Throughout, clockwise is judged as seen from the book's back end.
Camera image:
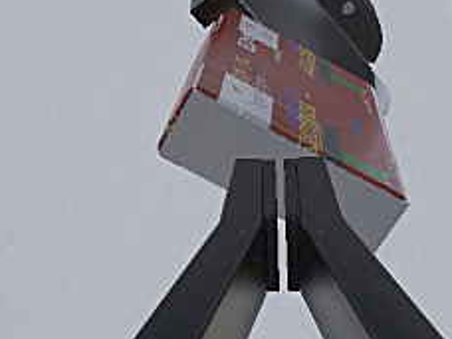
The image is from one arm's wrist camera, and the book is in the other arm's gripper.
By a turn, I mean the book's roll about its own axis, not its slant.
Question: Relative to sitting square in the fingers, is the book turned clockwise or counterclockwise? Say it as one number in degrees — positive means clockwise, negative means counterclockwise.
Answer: 21

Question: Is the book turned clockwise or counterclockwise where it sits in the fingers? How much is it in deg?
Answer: Clockwise, 21 deg
